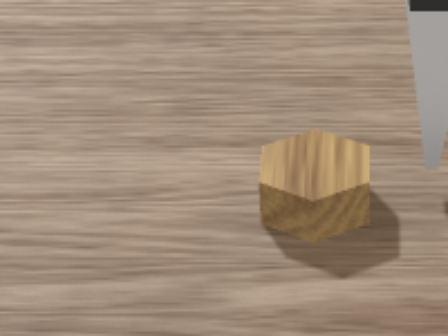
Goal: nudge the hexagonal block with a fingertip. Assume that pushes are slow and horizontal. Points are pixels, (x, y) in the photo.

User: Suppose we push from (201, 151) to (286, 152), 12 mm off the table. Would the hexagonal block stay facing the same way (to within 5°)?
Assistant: No.
